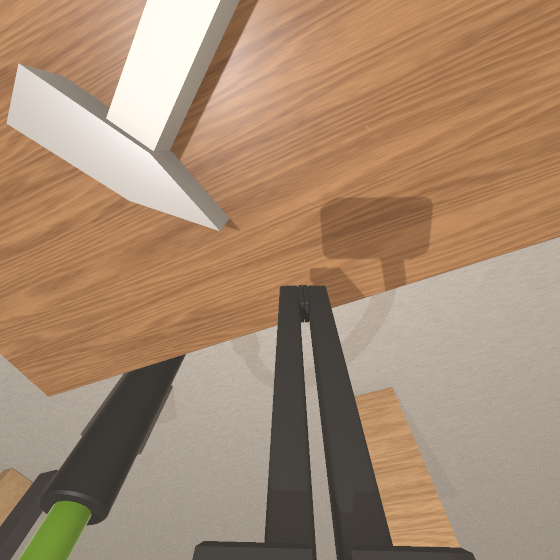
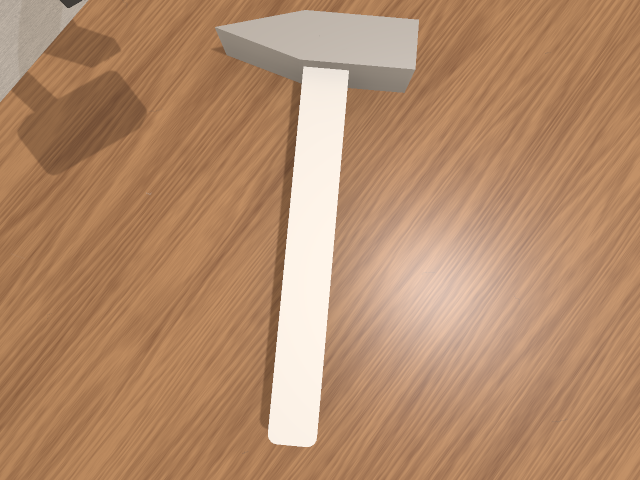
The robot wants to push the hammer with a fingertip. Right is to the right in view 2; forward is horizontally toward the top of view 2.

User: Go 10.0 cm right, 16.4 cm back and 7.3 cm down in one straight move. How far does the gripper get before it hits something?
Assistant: About 17.1 cm
